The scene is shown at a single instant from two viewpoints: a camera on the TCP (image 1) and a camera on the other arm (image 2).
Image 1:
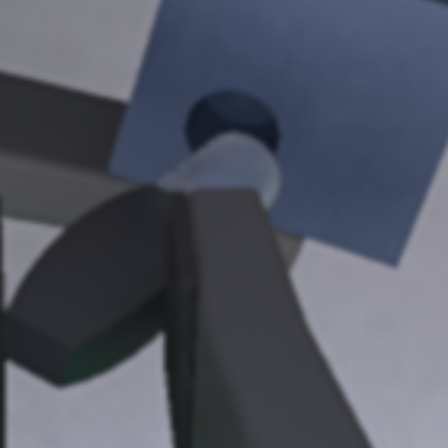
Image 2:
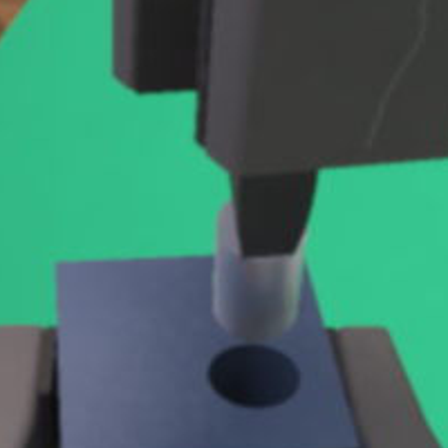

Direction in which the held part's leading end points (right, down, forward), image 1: [0.45, -0.28, 0.85]
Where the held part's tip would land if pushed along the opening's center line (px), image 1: (250, 138)
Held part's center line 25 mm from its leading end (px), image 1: (155, 245)
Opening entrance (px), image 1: (231, 133)
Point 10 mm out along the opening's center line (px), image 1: (220, 169)
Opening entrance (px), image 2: (253, 375)
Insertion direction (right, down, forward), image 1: [0.21, -0.43, 0.88]
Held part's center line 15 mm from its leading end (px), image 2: (261, 238)
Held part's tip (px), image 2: (254, 308)
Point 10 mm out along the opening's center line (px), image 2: (258, 317)
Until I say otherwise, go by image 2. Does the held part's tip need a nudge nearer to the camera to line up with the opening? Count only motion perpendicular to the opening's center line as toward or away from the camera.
Yes
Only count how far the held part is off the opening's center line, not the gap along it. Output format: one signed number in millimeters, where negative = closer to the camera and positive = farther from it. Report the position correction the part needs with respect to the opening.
-2.3
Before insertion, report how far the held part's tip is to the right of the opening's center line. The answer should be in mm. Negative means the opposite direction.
-0.6
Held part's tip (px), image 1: (240, 173)
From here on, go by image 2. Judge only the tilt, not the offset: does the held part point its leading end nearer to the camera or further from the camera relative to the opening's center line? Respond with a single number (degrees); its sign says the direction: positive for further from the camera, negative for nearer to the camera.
16
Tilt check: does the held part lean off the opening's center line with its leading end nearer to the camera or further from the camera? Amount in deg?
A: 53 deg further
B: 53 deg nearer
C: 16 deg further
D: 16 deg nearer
C
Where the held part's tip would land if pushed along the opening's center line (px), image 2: (250, 362)
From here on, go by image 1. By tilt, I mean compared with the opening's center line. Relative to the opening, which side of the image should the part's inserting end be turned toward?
Left
